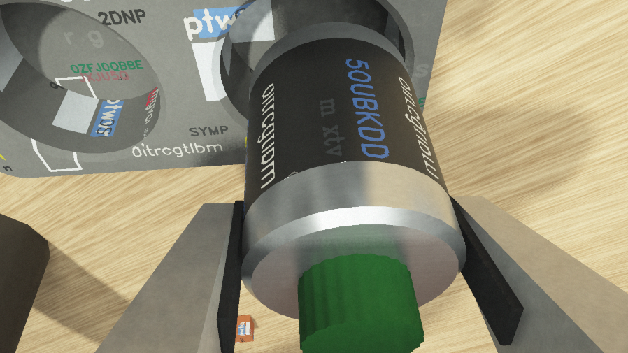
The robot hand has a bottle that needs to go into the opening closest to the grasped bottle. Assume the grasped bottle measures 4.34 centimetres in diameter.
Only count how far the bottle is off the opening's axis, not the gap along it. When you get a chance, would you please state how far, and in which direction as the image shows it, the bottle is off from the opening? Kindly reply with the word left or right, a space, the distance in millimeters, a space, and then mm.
right 3.7 mm

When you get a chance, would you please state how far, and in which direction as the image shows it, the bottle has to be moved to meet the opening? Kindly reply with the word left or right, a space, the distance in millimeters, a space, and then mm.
left 3.7 mm

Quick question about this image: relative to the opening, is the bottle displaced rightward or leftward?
It's displaced rightward.

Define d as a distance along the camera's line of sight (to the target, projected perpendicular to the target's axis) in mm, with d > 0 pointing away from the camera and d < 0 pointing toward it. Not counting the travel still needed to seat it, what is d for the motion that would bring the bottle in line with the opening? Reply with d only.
-4.2

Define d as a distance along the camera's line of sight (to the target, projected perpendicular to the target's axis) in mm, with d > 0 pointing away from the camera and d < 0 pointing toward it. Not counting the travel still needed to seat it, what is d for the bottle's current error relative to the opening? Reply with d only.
4.2
